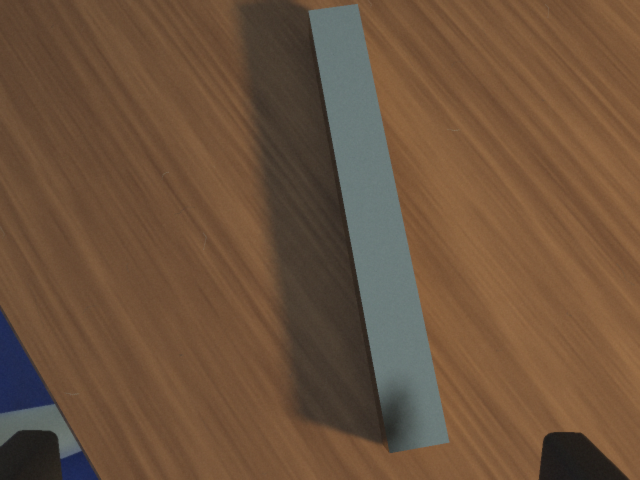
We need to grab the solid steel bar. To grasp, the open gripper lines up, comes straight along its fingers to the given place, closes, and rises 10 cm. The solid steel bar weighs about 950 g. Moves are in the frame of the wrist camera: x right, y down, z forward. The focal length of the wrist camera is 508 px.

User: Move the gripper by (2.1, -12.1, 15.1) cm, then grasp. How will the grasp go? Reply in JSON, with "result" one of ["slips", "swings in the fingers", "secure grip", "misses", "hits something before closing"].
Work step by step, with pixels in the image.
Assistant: Open fingertips: (249, 102) and (453, 104)
Their height above the table: 1.2 cm
Way in: clear.
The fingers overlap it by 1.4 cm from their tips.
Width at the pads: 2.8 cm
Once gripped, the pads press on it about 10° from head-on.
Weight: about 950 g
Center of mass: (369, 211)
That's more twist than the pads can resist.
Answer: {"result": "swings in the fingers"}
